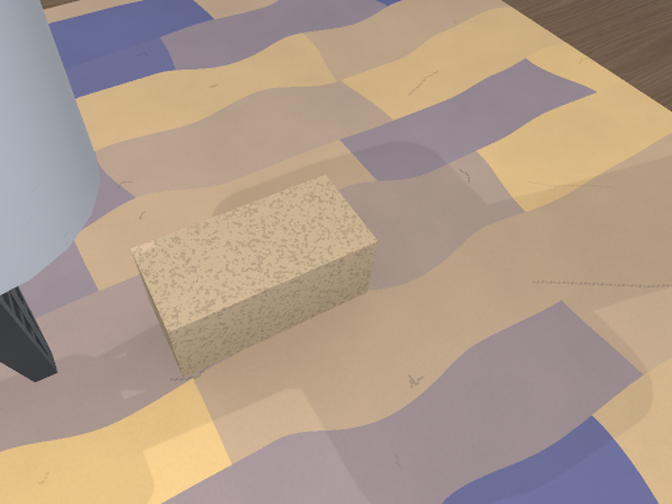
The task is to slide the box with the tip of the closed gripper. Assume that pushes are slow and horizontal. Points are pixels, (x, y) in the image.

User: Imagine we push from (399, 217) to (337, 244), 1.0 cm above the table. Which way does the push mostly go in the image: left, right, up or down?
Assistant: left

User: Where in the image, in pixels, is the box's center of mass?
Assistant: (257, 272)

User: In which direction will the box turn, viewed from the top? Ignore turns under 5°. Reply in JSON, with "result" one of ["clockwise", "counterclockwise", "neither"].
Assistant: {"result": "neither"}
